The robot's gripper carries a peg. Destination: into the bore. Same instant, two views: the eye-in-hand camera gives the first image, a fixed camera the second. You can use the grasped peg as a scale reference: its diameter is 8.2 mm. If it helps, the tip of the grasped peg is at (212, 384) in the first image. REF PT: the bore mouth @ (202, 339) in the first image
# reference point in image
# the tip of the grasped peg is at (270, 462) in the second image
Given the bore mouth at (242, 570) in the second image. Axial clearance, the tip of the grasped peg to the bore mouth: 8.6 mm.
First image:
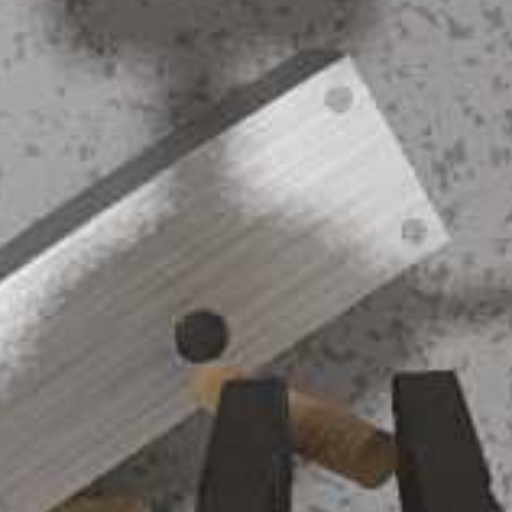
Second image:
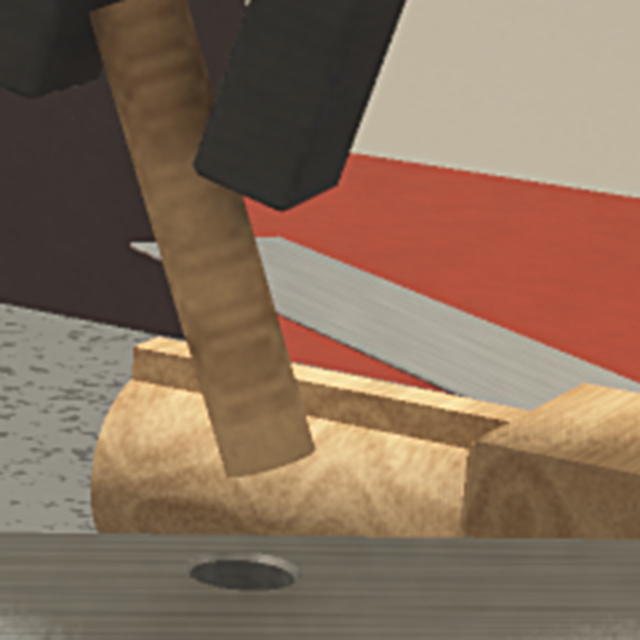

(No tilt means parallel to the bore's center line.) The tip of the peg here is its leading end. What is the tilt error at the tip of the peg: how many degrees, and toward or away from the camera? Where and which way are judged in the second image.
6° toward the camera

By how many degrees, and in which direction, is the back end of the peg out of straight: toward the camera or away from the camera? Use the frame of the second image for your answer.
6°, away from the camera

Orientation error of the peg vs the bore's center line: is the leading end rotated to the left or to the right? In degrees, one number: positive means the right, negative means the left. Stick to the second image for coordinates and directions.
+20

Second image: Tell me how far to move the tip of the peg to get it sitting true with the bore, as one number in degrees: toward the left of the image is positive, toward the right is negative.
20°

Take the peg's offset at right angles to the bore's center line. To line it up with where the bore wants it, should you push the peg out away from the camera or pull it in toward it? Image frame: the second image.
Pull in

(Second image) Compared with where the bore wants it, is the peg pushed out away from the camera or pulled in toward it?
Pushed out
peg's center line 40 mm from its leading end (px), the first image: (373, 458)
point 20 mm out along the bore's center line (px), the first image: (226, 376)
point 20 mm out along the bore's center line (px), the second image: (258, 346)
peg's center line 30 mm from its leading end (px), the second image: (172, 125)
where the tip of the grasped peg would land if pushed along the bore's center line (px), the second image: (264, 554)
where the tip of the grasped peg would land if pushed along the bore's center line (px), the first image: (202, 368)

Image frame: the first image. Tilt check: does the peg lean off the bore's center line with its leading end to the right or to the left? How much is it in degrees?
left, 21°
